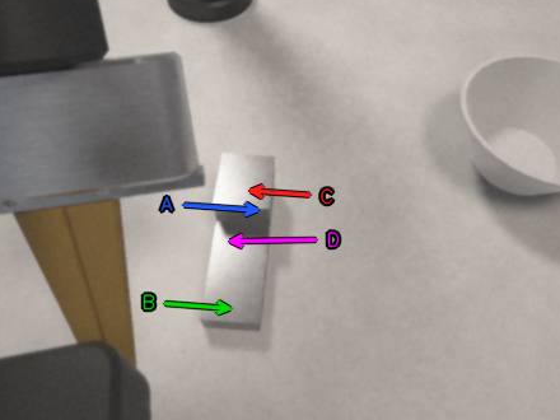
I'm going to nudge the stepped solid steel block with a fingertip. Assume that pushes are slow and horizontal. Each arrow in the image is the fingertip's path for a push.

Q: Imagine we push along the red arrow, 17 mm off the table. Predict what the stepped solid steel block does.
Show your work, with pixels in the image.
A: The push goes from (308, 194) to (251, 190).
In the image, it goes mostly left.
The center of mass is at (243, 227).
The push's line passes above the center of mass.
Pushing left, above the center of mass, turns it counterclockwise.
Answer: It slides, and turns counterclockwise by about 20° (seen from above).
